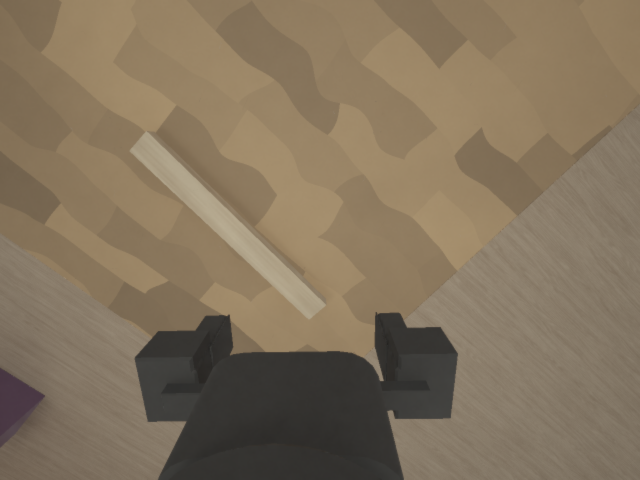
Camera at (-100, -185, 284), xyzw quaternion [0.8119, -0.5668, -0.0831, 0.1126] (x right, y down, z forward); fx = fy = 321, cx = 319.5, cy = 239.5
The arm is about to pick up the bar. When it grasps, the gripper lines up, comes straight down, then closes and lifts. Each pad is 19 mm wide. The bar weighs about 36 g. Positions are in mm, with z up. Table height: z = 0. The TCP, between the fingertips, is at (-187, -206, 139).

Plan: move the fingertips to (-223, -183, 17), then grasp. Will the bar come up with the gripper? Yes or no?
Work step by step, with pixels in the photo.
Open fingertips: (232, 281) and (313, 280)
Their height above the table: 17 mm
Way in: clear.
Between the pads: nothing. They close 5 mm short of it.
Answer: No

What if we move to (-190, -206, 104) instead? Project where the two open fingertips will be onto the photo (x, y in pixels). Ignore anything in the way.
(245, 303) and (363, 301)

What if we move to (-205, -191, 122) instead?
(204, 332) and (332, 330)

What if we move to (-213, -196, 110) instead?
(217, 334) and (335, 332)

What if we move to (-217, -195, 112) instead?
(213, 341) and (332, 339)

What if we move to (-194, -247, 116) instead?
(304, 340) and (427, 338)

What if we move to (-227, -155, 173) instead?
(69, 414) and (238, 412)

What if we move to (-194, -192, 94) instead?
(226, 294) and (339, 292)

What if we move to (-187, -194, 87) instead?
(235, 282) and (345, 280)
